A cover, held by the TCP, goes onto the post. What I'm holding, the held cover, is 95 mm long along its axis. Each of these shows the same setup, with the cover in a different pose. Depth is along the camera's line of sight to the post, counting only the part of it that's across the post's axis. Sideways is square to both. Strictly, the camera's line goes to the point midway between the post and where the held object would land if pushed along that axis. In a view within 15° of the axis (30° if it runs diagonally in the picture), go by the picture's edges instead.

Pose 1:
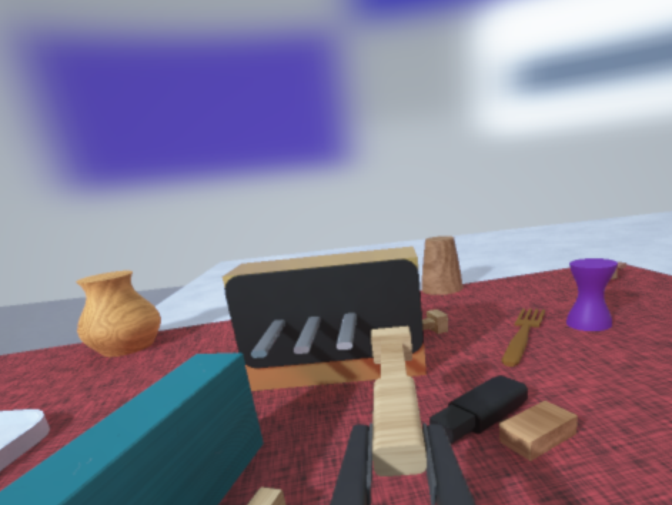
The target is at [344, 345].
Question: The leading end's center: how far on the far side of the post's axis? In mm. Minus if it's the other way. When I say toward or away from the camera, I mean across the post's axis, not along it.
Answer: -4.4
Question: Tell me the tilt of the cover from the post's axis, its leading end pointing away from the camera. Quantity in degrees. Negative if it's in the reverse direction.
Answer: 0
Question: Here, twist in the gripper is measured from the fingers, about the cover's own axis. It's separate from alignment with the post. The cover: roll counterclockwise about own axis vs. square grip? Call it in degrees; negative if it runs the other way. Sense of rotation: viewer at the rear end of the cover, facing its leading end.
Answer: 6
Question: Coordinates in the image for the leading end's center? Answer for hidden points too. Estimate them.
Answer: [391, 341]
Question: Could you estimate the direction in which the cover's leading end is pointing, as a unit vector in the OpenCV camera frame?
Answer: [0.00, -0.35, 0.94]

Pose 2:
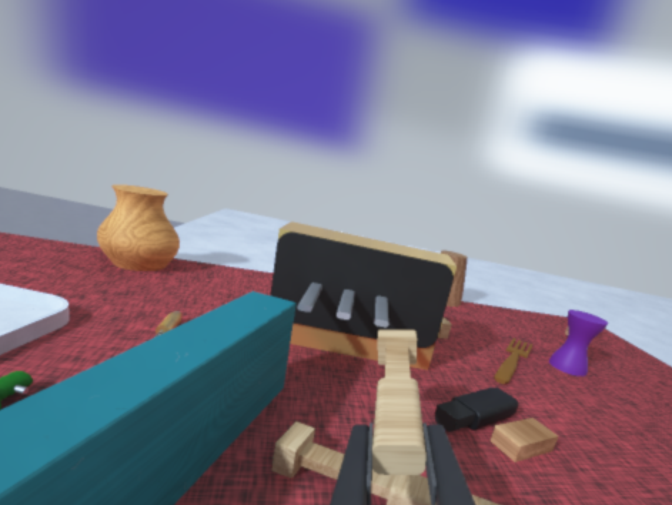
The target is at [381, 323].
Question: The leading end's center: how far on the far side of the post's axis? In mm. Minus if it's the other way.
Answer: 1.3
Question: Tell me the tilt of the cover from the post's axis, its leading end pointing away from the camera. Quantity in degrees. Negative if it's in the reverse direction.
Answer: 1
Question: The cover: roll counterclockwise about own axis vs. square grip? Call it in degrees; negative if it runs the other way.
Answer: 0
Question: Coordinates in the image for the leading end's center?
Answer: [397, 343]
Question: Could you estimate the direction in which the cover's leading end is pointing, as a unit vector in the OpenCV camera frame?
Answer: [0.03, -0.33, 0.94]

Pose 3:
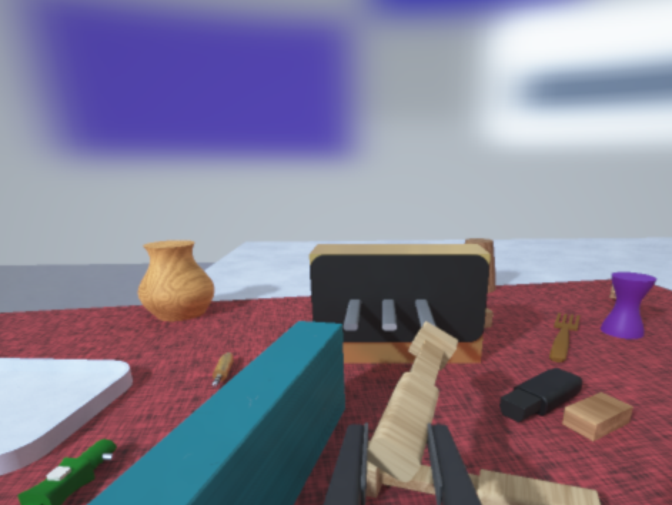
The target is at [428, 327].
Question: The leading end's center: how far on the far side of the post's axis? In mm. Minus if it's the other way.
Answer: -2.2
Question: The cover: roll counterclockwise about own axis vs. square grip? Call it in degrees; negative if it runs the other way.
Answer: -28
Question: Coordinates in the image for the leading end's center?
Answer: [434, 342]
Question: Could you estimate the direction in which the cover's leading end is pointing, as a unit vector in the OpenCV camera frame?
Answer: [0.25, -0.34, 0.91]

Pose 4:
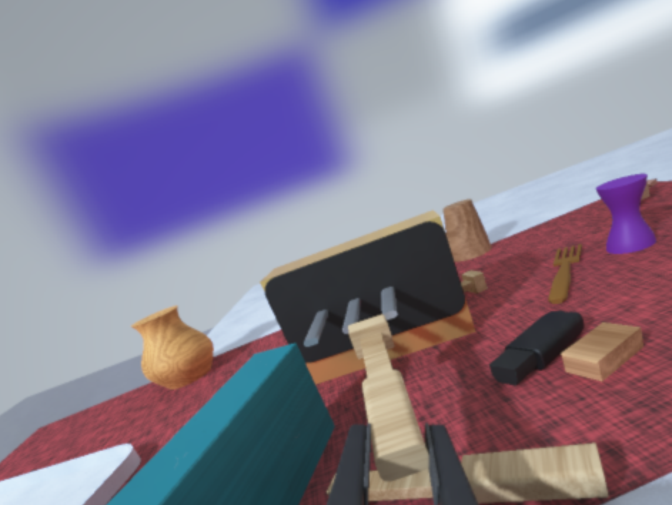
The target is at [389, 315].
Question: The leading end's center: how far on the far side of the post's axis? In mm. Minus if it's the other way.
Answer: 5.9
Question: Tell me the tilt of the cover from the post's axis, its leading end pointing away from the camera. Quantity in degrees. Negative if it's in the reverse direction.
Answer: -3
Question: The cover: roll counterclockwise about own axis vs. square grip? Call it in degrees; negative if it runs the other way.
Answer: 17
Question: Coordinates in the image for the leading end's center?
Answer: [370, 332]
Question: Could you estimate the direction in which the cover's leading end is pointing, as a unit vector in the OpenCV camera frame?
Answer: [-0.13, -0.40, 0.91]

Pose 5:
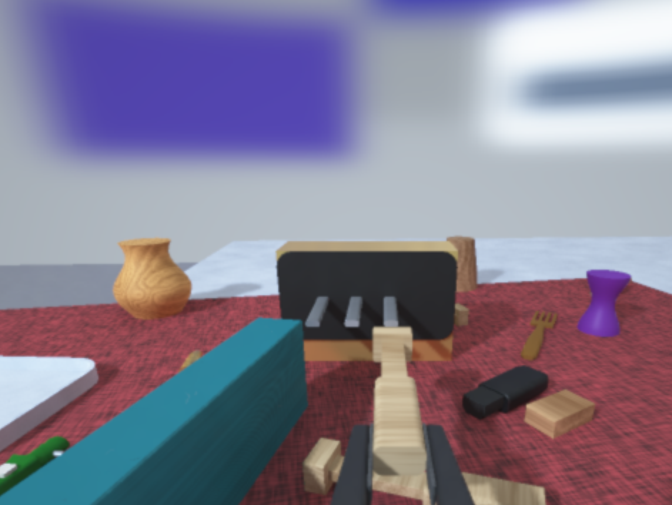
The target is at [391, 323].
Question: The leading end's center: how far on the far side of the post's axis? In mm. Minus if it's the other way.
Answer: 0.0
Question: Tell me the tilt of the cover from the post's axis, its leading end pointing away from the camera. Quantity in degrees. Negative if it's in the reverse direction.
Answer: 0
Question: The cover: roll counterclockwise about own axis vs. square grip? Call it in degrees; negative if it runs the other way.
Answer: 0
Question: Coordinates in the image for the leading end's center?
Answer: [392, 340]
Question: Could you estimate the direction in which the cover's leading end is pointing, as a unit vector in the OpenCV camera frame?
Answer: [0.00, -0.35, 0.94]

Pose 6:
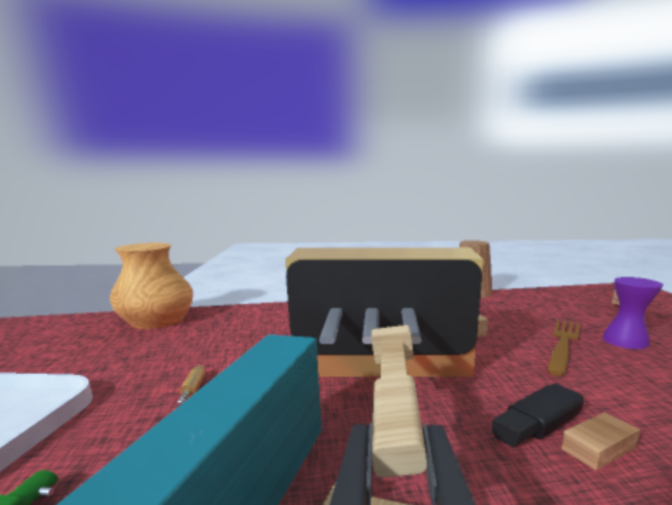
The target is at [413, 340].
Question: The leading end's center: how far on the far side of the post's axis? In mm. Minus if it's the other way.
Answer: -2.0
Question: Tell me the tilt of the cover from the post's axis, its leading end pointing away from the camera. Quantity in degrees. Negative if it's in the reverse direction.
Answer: 0
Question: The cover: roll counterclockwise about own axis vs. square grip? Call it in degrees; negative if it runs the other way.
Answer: 8
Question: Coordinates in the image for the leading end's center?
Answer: [392, 340]
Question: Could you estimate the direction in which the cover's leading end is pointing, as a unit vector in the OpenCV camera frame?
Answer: [0.00, -0.35, 0.94]

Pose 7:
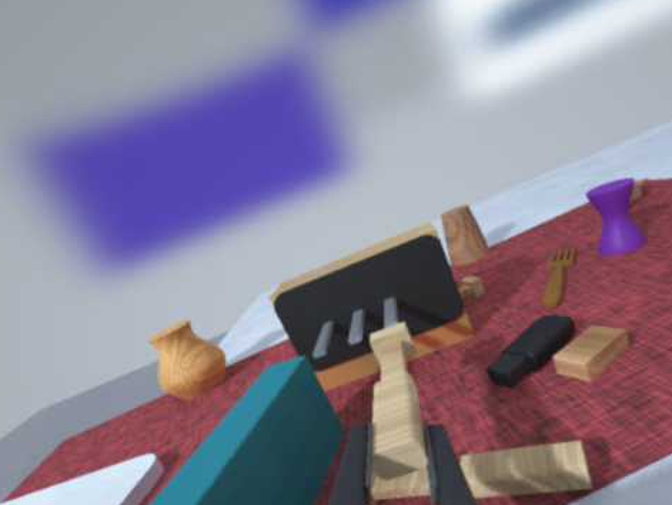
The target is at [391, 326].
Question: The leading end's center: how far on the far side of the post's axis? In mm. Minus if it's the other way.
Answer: -0.1
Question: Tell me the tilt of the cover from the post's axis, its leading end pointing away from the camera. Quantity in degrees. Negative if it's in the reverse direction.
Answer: 0
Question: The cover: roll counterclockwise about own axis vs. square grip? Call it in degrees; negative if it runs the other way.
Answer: 22
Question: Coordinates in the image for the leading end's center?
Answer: [392, 340]
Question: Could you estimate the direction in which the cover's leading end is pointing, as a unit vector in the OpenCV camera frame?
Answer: [0.00, -0.35, 0.94]

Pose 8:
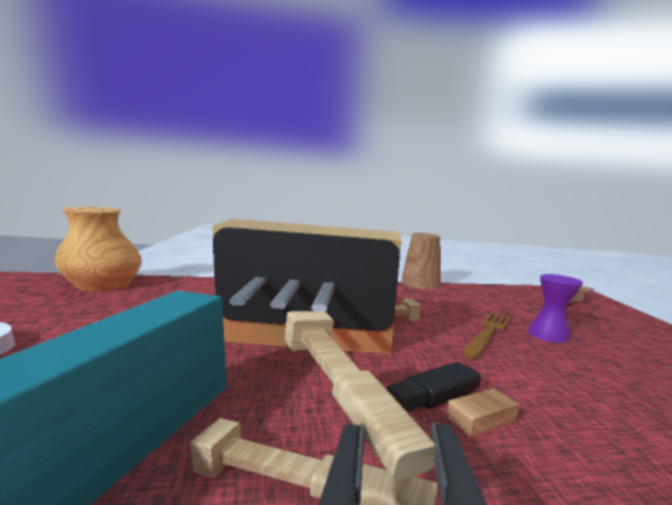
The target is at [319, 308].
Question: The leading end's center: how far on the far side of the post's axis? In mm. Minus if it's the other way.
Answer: -0.2
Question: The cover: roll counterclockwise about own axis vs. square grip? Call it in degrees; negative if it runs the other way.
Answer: -13
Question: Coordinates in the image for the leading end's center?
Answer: [305, 325]
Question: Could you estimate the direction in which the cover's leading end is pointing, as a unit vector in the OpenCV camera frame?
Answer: [-0.49, -0.45, 0.75]
